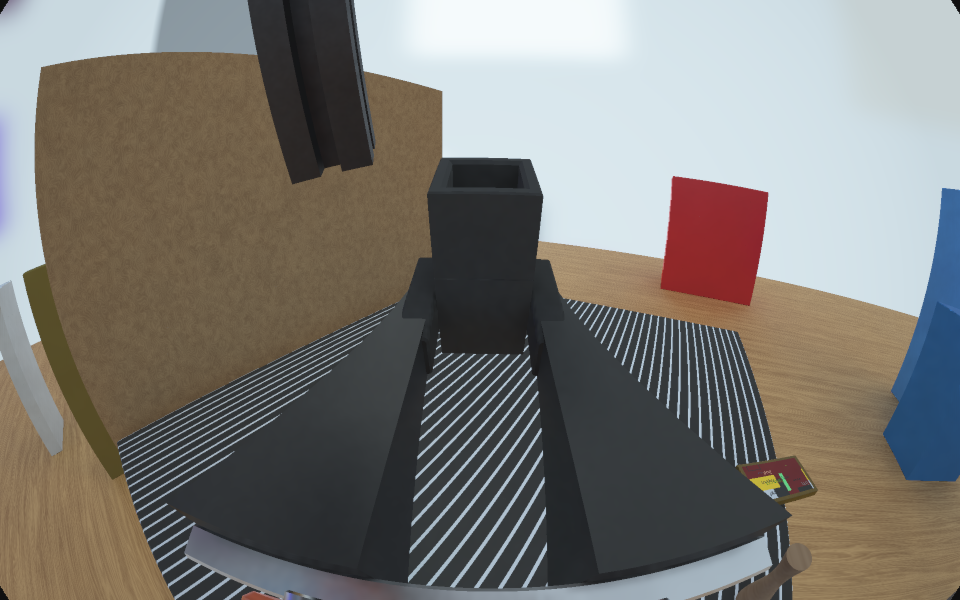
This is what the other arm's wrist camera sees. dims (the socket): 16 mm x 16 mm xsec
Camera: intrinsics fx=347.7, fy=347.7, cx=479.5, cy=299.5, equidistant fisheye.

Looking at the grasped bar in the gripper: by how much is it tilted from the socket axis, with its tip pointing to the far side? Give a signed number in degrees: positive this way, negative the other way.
2.3

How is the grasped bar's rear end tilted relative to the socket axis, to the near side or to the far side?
near side

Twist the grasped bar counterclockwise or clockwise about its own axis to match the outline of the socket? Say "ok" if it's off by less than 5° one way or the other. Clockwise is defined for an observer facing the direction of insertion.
clockwise

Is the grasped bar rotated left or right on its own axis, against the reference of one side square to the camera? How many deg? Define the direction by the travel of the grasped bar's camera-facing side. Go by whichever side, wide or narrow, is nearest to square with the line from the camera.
left, 11.7°

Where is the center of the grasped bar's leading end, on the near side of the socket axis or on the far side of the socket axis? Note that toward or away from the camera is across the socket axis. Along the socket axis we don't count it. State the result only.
near side

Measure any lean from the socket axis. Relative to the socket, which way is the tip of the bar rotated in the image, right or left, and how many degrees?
Right, 3.5 degrees

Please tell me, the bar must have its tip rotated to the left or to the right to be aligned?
To the left.
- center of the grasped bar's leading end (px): (336, 160)
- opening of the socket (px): (485, 172)
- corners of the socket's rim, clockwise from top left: (452, 161), (519, 162), (525, 187), (445, 185)
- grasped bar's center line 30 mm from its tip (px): (306, 8)
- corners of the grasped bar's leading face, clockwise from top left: (308, 157), (375, 141), (372, 165), (292, 184)
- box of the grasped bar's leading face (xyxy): [292, 141, 375, 184]
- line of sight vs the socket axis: 70.0°
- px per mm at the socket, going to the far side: 1.8
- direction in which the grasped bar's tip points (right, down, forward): [0.05, 0.72, 0.69]
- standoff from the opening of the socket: 8.0 mm
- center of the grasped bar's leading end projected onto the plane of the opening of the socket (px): (343, 197)
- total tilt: 4.2°
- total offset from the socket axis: 30.8 mm
